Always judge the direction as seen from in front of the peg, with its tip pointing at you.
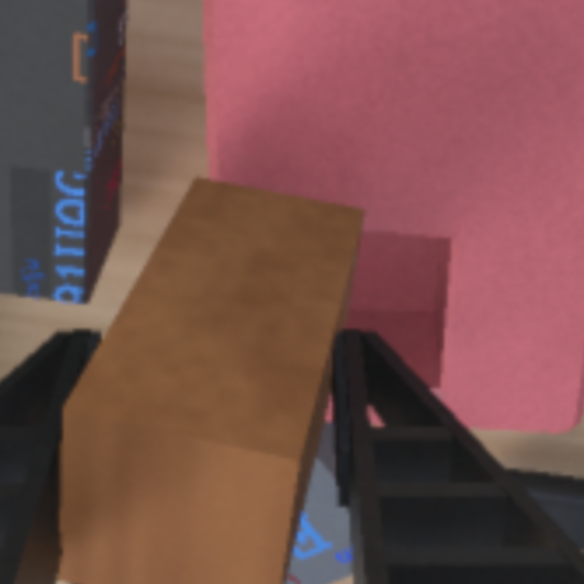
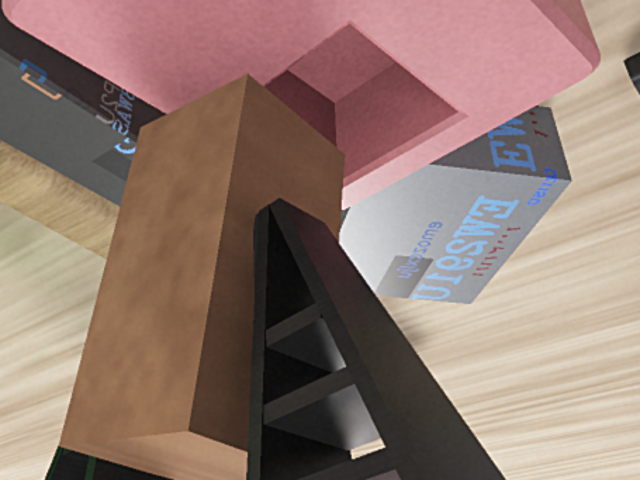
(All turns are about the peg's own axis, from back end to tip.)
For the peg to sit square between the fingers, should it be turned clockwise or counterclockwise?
clockwise
